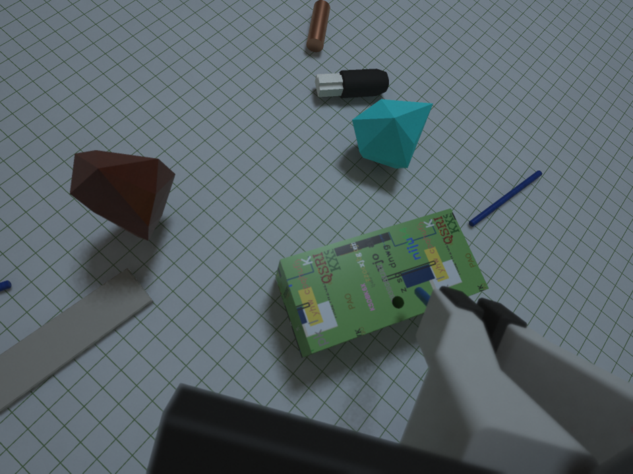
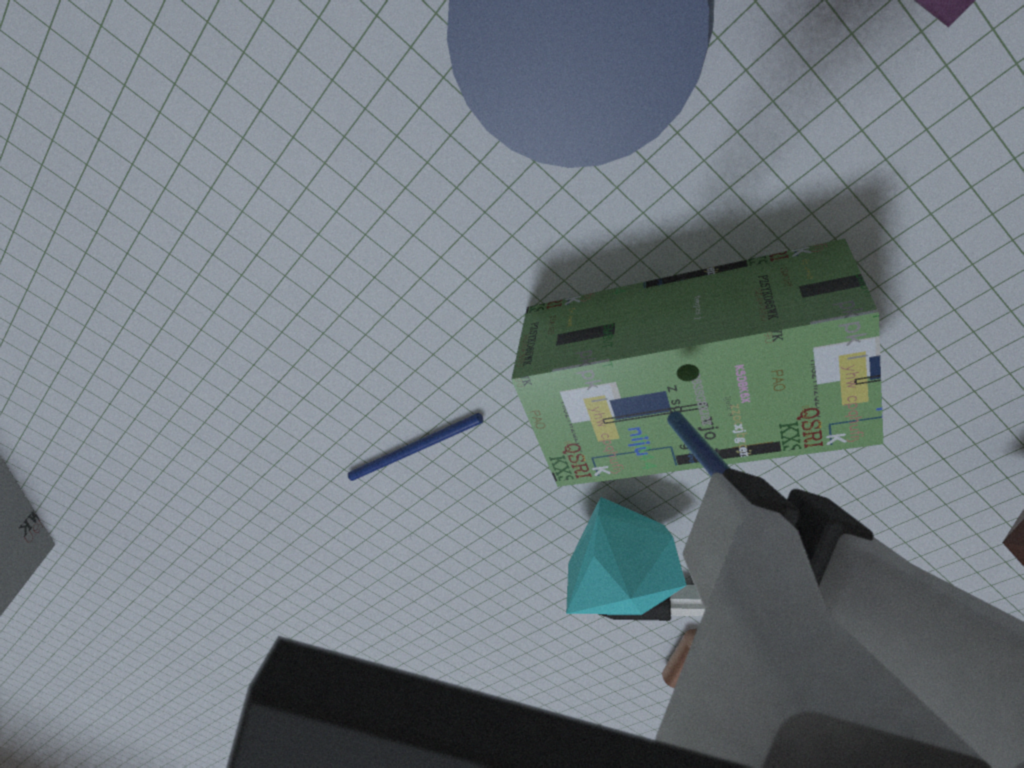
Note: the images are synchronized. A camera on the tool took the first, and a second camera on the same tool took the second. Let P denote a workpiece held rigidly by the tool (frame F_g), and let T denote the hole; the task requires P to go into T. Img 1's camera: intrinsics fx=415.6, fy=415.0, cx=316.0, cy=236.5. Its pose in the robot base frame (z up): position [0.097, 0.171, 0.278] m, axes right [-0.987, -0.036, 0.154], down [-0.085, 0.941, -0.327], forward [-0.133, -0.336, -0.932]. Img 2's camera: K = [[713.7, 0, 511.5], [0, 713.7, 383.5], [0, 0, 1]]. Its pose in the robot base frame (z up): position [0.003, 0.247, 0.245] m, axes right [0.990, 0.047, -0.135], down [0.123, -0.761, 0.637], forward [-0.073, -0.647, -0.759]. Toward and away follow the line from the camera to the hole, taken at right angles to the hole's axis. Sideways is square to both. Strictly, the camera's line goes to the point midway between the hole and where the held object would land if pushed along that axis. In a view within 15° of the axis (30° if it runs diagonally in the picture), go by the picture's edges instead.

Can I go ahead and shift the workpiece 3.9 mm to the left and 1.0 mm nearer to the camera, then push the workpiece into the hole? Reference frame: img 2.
Not yet. That move goes the wrong way. Swing the workpiece's back end 15° to the left and 22° further from the camera, pivoting on its tip. Move the workpiece 3.9 mm to the right and 1.0 mm nearer to the camera. Then guide it straight in.
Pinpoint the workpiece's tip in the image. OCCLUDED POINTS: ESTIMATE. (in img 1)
(418, 291)
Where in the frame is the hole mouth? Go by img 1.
(398, 302)
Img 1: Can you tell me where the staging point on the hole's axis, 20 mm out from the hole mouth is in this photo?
(414, 293)
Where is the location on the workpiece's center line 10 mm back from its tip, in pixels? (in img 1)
(424, 297)
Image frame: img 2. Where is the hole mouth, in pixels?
(688, 372)
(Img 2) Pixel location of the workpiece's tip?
(674, 418)
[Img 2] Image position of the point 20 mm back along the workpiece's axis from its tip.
(700, 448)
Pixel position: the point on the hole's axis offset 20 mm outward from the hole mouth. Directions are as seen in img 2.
(692, 426)
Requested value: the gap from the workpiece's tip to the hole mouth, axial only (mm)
15.8 mm
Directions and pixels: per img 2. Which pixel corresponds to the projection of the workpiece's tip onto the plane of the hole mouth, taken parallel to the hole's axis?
(672, 376)
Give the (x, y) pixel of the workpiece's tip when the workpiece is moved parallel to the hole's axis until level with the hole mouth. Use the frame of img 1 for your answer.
(405, 298)
